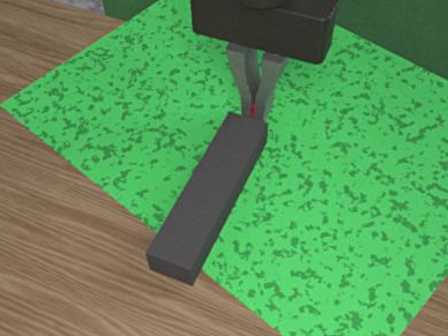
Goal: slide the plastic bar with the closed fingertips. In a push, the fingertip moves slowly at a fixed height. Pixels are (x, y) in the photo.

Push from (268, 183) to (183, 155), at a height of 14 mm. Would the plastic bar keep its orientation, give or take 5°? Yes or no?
No
